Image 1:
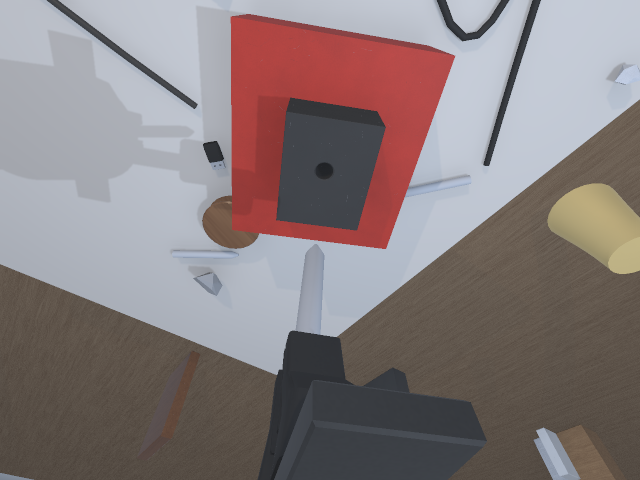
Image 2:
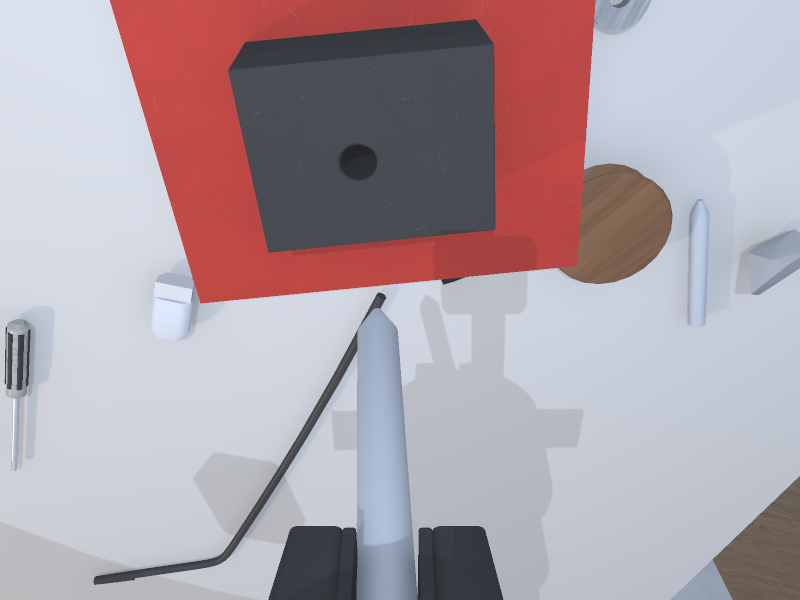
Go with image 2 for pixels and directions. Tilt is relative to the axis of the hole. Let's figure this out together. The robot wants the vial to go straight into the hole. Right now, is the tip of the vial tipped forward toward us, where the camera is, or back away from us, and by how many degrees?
Forward toward us, 3 degrees.
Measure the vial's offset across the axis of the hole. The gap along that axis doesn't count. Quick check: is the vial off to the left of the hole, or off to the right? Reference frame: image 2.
It's off to the right.
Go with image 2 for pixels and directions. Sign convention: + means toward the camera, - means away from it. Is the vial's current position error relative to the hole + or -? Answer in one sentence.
The error is -.
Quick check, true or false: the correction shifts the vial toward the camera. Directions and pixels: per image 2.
True
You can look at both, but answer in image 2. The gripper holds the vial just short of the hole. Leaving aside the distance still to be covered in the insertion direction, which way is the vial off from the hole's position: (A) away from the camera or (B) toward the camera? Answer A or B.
A
